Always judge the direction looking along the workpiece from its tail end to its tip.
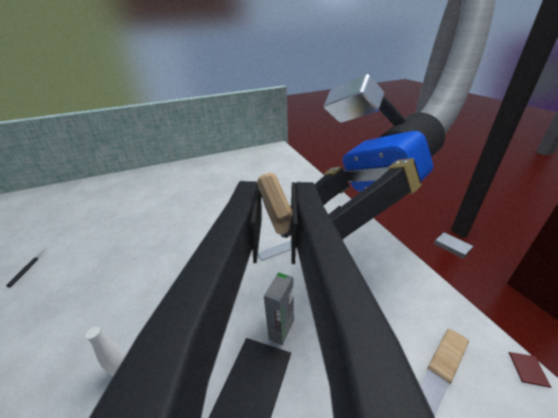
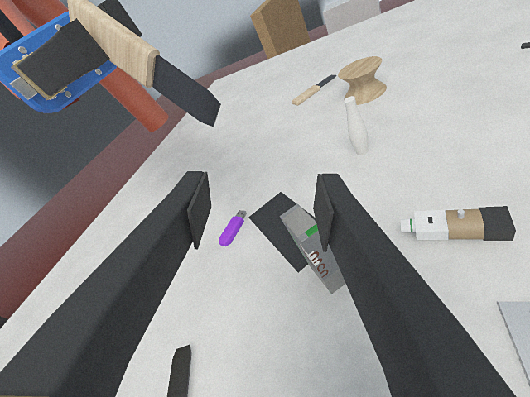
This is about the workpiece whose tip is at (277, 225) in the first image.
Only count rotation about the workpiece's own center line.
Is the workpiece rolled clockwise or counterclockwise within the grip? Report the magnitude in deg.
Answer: Counterclockwise, 24°
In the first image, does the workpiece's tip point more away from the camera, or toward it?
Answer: Away
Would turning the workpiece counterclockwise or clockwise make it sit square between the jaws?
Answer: Clockwise
